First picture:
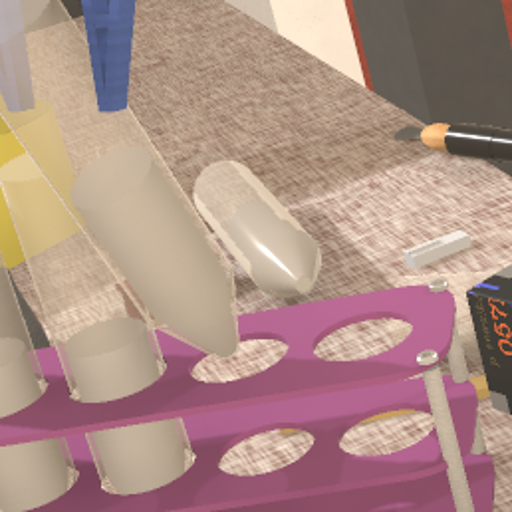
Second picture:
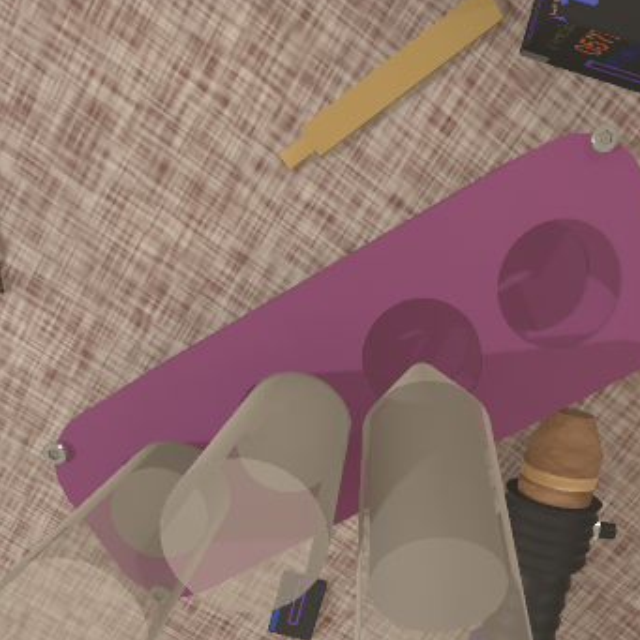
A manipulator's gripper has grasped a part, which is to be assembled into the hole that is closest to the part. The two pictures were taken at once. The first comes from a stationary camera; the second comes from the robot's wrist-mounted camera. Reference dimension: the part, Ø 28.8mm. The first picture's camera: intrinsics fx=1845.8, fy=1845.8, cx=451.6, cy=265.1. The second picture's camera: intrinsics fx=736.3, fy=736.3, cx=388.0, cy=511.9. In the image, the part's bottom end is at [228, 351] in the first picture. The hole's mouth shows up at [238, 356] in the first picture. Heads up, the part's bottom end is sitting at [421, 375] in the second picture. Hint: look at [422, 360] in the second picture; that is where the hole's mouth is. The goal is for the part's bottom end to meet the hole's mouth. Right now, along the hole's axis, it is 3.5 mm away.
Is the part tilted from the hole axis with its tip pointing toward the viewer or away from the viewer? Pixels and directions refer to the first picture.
Away
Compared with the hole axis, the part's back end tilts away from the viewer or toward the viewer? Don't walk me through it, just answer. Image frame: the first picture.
Toward
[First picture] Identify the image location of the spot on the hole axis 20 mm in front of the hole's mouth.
[221, 296]
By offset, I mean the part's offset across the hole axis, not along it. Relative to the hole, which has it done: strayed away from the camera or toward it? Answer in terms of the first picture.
toward
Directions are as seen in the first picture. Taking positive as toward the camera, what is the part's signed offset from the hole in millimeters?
+2 mm
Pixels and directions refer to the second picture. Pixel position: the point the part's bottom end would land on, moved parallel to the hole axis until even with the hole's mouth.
[421, 373]
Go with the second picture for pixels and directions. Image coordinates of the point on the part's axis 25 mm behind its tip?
[426, 434]
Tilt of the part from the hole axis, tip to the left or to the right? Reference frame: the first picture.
Right
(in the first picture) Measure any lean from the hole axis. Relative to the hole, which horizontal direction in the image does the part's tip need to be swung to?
Left
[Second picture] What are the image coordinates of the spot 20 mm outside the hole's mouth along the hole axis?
[425, 376]
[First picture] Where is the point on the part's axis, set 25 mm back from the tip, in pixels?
[189, 293]
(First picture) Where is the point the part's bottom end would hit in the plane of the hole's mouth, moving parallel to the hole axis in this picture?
[231, 361]
